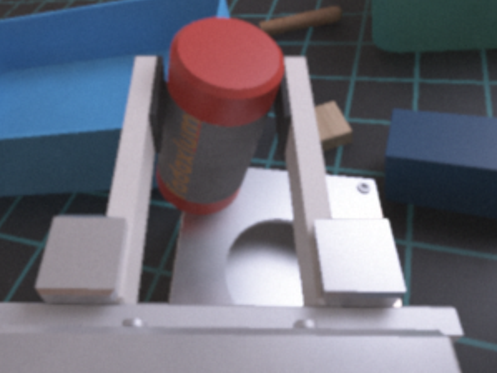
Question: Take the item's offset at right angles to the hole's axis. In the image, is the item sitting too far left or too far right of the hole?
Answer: Left
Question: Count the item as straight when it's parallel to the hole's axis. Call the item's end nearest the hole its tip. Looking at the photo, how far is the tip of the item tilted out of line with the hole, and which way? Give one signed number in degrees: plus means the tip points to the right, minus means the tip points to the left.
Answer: -6°
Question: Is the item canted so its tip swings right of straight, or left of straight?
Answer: Left
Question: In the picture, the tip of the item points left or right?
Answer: left
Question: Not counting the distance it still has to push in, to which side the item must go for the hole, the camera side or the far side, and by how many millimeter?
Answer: To the camera side, 31.6 mm.
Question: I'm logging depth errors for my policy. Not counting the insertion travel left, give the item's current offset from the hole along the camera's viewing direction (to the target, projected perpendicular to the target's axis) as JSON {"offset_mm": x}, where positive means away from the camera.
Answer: {"offset_mm": 31.6}
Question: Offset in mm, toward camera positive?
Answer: -31.6 mm
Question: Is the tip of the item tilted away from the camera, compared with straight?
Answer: Yes
